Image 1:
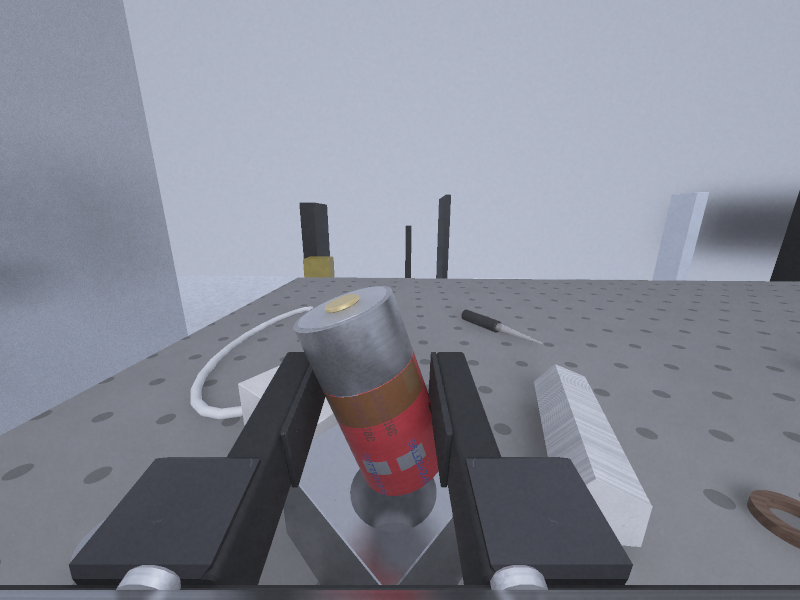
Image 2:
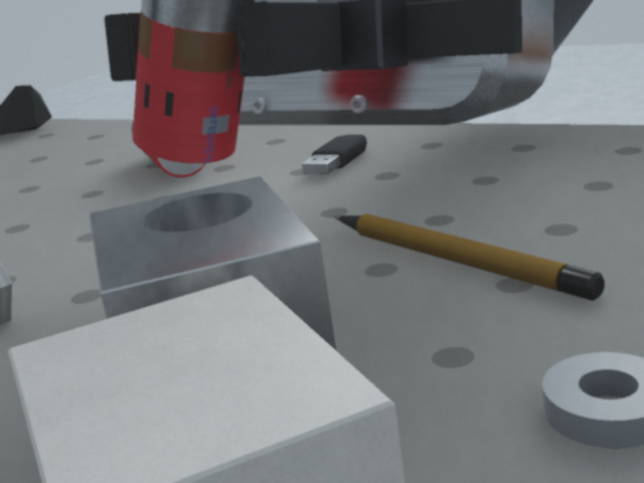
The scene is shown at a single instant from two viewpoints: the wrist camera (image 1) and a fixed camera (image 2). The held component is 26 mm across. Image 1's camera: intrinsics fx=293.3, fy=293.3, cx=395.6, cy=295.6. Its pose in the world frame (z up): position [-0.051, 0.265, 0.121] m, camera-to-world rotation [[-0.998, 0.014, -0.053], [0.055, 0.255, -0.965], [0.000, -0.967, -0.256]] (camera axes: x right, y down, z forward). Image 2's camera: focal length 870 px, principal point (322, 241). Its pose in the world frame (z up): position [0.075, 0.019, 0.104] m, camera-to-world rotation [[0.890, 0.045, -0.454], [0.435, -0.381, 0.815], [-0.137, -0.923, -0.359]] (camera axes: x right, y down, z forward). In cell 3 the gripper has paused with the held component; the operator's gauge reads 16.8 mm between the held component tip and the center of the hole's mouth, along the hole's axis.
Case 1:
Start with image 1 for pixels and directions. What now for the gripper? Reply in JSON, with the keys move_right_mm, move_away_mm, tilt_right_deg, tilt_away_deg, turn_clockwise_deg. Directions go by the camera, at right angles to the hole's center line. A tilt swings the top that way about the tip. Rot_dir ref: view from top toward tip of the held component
{"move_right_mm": -3.3, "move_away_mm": 3.9, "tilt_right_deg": 18, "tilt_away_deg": 3, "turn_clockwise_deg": 0}

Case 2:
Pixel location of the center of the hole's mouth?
(393, 487)

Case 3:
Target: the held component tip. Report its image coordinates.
(404, 454)

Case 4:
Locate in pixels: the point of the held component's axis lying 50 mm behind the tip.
(342, 305)

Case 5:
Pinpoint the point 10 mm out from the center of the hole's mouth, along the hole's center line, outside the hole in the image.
(393, 462)

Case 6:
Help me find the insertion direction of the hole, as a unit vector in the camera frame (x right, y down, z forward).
[0.00, 0.97, 0.26]

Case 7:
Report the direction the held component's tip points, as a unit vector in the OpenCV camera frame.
[0.32, 0.91, 0.28]

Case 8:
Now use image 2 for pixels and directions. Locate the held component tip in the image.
(184, 143)

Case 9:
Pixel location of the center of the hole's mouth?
(197, 211)

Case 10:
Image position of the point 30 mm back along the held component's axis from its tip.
(195, 26)

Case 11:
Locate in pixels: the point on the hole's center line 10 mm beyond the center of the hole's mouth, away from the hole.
(190, 173)

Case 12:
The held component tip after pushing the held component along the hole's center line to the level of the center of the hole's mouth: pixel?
(196, 205)

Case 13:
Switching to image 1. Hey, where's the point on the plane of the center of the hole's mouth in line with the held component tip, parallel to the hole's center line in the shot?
(403, 498)

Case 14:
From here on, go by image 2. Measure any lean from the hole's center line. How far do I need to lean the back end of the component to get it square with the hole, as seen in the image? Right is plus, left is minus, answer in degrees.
-16°

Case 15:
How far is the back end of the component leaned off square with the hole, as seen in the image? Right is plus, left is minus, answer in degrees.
16°

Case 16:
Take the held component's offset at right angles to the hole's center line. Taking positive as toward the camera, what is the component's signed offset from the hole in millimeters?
-5 mm
